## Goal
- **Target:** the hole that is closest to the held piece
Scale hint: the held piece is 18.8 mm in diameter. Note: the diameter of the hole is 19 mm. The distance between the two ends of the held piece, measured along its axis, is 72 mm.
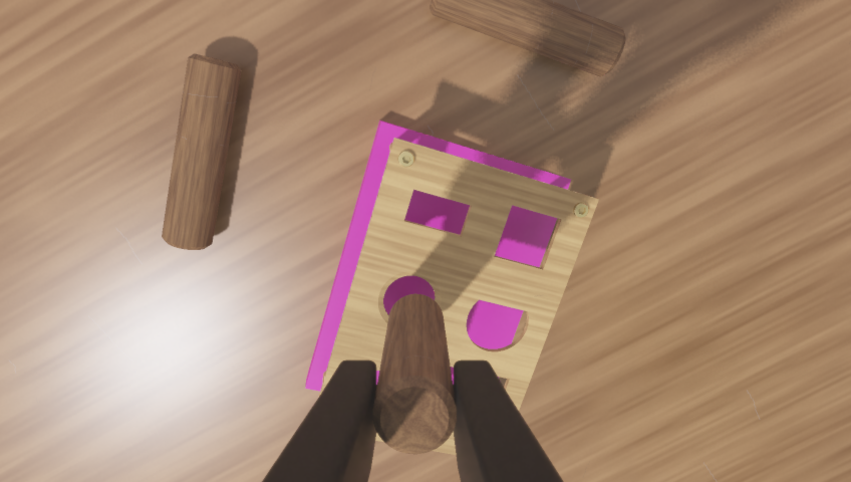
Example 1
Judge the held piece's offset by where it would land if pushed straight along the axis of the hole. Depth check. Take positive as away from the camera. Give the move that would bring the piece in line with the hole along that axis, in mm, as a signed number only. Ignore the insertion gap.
-2.3

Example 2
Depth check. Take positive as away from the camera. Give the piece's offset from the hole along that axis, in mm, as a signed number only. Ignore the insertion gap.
+2.3

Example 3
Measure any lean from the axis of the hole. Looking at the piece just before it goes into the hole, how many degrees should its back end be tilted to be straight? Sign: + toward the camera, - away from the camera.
-8°

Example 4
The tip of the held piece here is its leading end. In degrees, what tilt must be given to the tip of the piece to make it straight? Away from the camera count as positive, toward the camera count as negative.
-8°

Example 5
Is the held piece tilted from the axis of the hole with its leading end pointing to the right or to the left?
Right
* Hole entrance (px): x=410, y=301
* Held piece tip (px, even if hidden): x=416, y=318
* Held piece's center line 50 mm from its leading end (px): x=415, y=378
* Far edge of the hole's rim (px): x=418, y=324
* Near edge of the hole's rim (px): x=401, y=278
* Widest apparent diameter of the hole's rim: 53 px
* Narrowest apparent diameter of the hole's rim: 48 px
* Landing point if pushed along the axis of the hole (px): x=412, y=307
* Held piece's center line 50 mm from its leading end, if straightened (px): x=443, y=394
